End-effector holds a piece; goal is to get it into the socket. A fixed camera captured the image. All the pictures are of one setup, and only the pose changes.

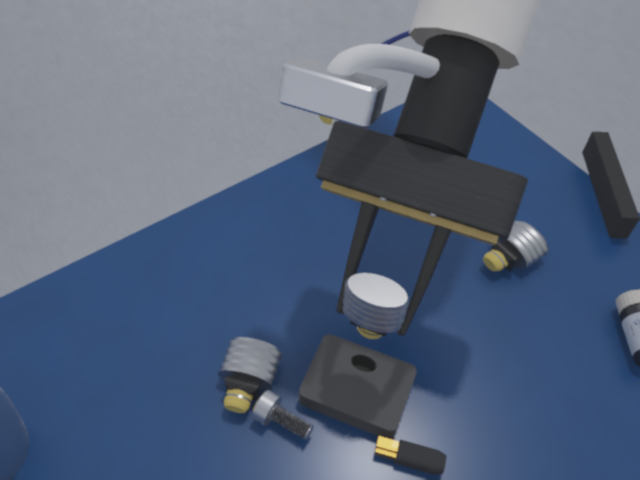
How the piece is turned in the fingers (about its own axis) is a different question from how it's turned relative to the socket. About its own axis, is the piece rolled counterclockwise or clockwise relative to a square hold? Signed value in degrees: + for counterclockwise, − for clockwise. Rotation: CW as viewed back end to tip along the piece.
0
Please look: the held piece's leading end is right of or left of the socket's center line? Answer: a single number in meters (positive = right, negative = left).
0.0000
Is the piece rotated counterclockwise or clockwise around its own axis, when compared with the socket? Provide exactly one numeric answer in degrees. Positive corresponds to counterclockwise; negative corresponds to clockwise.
0
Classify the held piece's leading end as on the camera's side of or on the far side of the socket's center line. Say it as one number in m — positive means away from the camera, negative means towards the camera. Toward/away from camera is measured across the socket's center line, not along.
0.0000
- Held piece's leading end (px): x=369, y=332
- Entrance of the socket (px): x=363, y=363
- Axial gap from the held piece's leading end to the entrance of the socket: 0.0458 m

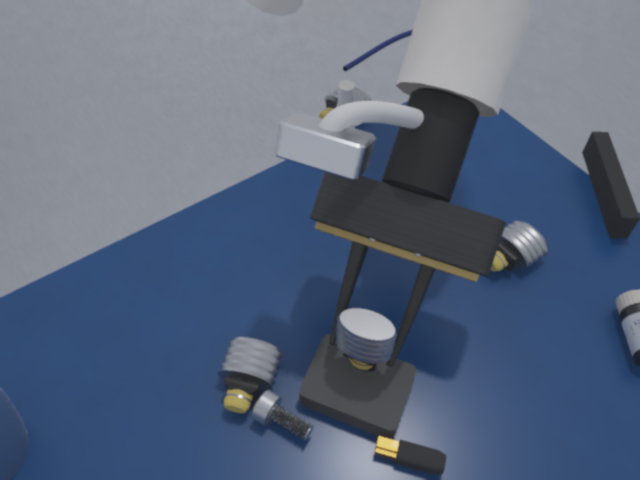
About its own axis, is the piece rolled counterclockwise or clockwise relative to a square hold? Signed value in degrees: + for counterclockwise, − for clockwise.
0
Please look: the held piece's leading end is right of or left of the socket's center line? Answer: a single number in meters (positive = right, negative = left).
-0.0017
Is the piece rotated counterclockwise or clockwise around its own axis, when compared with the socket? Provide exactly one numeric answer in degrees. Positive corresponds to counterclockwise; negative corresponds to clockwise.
0
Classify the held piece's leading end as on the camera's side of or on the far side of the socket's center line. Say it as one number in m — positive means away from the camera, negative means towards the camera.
-0.0019
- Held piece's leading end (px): x=361, y=363
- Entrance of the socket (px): x=363, y=363
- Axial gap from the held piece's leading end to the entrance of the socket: 0.0030 m

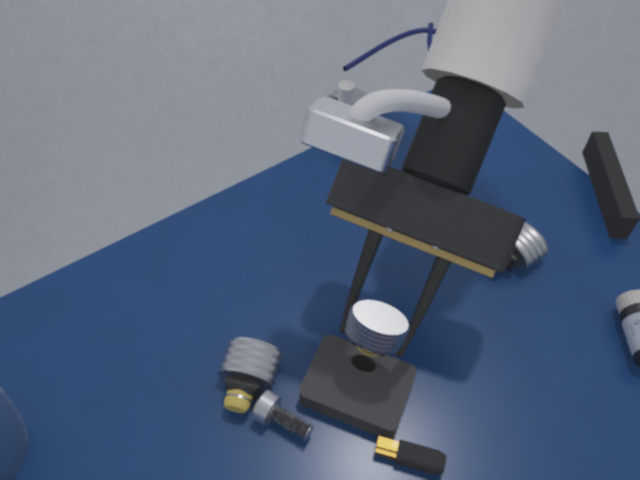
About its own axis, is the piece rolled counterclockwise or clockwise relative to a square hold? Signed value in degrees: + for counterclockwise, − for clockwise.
1
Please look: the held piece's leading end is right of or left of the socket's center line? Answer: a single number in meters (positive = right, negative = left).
0.0012
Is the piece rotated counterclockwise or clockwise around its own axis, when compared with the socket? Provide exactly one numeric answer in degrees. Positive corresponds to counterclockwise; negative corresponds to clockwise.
1
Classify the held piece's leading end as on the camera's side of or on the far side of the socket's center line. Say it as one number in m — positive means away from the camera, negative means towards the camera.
0.0057
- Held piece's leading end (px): x=367, y=349
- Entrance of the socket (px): x=363, y=363
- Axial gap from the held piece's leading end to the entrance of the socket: 0.0114 m

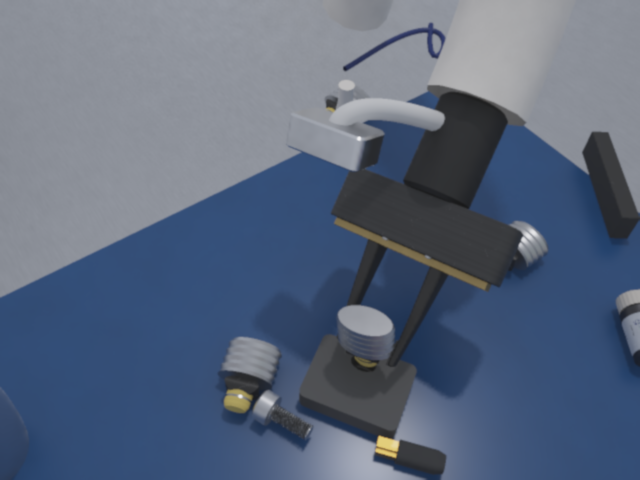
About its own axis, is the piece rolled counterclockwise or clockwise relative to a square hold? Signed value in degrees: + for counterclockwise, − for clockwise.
10
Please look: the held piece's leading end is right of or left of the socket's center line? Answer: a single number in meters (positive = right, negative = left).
0.0018
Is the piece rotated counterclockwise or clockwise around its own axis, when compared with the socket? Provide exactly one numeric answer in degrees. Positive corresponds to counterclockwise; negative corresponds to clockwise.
-2
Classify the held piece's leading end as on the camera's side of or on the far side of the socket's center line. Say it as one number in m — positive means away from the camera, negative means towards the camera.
0.0010
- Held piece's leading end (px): x=366, y=360
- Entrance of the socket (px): x=363, y=363
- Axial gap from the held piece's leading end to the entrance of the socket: 0.0033 m

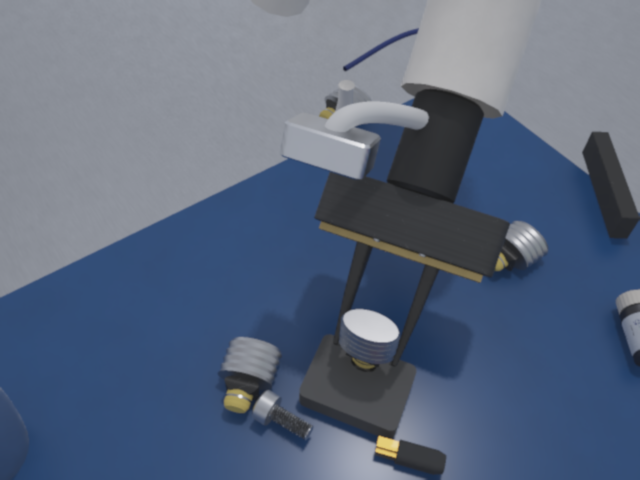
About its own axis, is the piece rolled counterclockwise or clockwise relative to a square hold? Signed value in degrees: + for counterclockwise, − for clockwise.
0
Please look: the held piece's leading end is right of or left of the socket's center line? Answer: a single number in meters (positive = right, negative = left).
0.0000
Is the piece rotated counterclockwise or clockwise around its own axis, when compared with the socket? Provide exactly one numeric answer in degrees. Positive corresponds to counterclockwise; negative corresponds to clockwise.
0
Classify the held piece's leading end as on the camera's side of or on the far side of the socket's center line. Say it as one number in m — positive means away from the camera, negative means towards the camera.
0.0000
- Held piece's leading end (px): x=364, y=361
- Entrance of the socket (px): x=363, y=363
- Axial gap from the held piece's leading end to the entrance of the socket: 0.0022 m

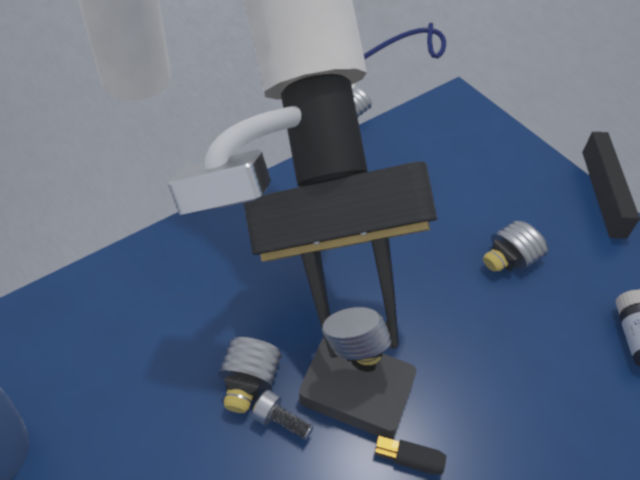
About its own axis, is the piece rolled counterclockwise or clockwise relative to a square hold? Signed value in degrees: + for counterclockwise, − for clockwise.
0
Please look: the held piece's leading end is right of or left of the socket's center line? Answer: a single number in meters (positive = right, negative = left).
0.0039
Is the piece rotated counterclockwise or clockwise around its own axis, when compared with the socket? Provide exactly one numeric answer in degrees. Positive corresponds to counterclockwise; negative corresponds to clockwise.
22
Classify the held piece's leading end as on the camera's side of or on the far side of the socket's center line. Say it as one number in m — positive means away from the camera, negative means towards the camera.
-0.0042
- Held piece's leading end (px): x=370, y=358
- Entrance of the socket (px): x=363, y=363
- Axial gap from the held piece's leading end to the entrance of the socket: 0.0164 m

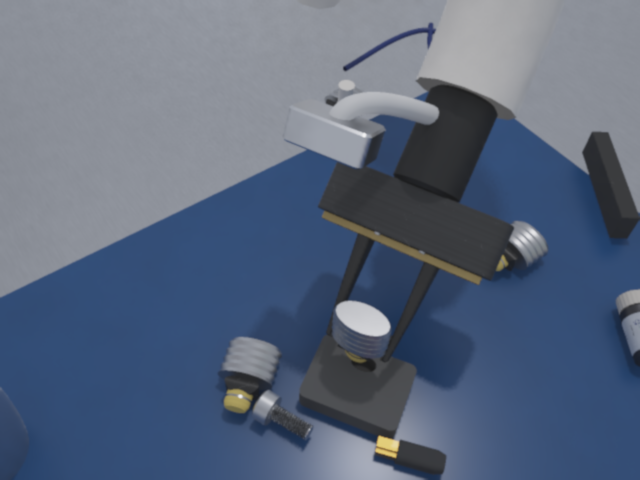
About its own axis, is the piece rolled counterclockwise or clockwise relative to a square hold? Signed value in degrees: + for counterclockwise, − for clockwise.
0
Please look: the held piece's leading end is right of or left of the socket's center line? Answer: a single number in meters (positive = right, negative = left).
-0.0062
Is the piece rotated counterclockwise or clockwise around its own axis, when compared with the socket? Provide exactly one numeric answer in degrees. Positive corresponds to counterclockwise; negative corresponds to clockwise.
-6
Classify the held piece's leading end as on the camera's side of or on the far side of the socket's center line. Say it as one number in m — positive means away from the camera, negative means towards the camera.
0.0008
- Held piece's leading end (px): x=356, y=355
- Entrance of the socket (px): x=363, y=363
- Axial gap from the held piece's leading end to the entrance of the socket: 0.0084 m

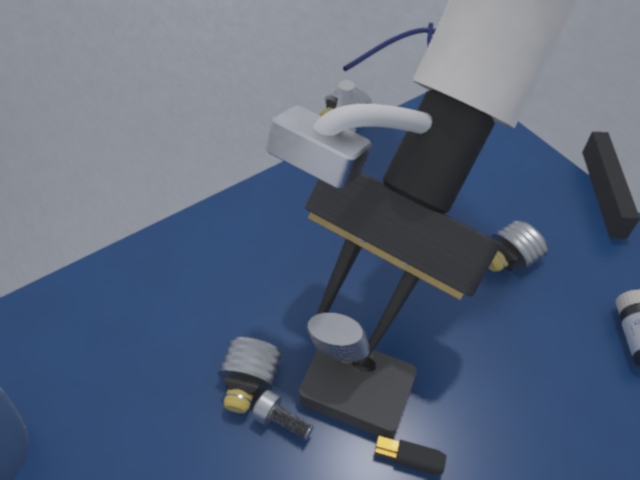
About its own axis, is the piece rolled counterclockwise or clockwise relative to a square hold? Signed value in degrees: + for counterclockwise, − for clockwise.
13
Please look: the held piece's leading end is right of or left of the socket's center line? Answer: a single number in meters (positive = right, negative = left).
-0.0137
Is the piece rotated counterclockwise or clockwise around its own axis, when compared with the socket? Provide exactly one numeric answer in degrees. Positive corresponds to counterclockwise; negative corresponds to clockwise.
3
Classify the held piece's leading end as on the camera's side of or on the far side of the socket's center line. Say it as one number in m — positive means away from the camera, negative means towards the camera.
0.0015
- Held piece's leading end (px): x=346, y=356
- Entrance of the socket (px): x=363, y=363
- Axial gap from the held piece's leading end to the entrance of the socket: 0.0032 m
